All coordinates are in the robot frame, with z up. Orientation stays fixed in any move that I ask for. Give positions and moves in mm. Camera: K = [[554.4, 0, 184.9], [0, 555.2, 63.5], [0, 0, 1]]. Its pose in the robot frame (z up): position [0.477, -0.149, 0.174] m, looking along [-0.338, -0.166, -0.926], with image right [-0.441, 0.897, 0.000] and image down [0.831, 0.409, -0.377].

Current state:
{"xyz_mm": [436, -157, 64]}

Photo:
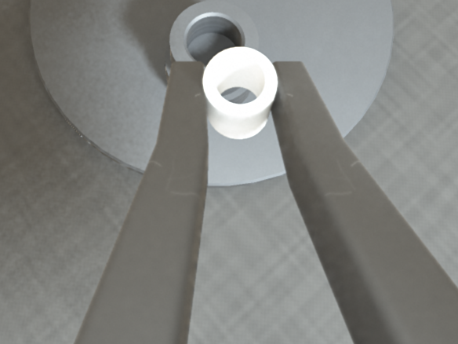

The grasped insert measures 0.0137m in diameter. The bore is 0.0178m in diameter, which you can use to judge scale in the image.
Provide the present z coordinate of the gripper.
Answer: 64 mm
